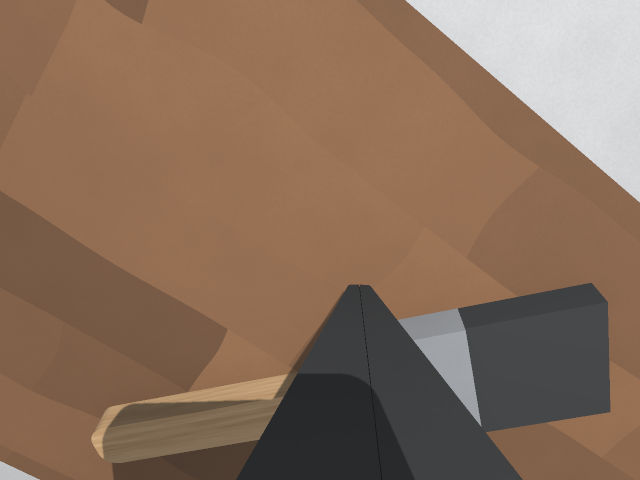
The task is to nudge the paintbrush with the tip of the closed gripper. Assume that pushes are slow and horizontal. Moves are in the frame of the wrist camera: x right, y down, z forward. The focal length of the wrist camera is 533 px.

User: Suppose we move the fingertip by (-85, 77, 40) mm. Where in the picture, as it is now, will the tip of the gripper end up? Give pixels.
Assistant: (144, 469)

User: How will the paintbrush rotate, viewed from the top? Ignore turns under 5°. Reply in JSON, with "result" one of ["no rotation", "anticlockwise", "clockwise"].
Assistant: {"result": "anticlockwise"}
